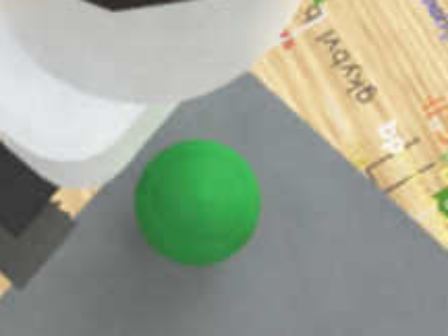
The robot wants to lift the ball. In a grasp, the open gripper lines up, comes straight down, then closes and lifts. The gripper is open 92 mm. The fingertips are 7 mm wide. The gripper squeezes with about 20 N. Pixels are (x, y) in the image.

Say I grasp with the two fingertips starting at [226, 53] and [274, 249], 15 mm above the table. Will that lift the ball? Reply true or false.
false
